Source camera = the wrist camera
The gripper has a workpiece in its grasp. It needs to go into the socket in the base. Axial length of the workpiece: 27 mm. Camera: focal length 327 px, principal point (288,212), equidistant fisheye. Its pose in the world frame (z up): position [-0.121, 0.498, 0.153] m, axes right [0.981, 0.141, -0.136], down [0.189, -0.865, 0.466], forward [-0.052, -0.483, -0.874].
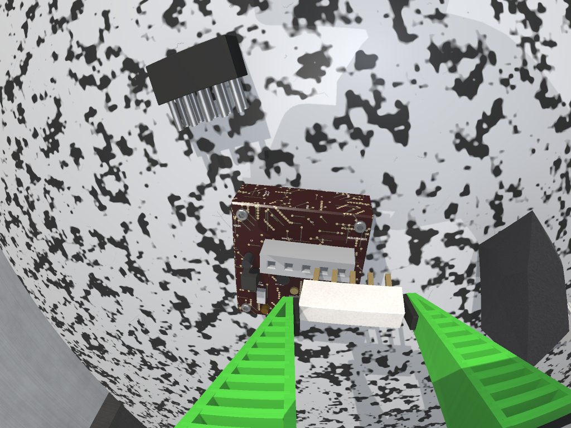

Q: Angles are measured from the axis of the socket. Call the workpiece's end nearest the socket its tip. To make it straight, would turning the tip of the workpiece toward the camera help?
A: No

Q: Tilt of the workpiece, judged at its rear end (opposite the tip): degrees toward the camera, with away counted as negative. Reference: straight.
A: -3°

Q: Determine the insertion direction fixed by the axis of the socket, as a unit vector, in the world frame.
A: [0.00, 0.00, -1.00]

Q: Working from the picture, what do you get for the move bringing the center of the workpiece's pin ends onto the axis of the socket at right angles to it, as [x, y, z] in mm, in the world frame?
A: [-20.7, -3.2, 0.0]

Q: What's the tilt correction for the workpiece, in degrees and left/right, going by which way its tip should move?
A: 2° left

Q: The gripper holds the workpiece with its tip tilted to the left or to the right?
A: The tip is tilted to the right.

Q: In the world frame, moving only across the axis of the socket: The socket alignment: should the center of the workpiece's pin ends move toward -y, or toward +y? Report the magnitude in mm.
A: -y, 3.2 mm

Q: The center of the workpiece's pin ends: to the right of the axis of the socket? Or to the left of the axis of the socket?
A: Right

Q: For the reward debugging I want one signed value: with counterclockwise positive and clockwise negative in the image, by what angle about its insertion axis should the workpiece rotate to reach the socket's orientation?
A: -3°

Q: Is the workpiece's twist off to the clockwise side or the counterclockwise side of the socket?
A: counterclockwise

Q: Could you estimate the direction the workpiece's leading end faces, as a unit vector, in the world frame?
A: [0.03, 0.05, -1.00]

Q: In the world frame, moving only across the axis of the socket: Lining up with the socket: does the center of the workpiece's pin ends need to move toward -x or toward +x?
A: -x

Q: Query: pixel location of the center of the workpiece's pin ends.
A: (352,273)

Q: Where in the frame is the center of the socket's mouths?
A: (306,269)

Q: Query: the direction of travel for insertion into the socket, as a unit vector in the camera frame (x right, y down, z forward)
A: [0.14, -0.47, 0.87]

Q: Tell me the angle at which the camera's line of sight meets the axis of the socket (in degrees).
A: 38 deg

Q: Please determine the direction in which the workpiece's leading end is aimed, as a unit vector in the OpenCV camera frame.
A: [0.17, -0.50, 0.85]

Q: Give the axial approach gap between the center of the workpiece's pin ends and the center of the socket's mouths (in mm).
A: 0.9 mm

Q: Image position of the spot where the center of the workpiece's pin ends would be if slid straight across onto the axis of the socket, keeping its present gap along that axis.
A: (306,270)

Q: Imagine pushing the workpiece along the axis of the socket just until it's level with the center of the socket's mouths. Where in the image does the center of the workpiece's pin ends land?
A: (352,271)
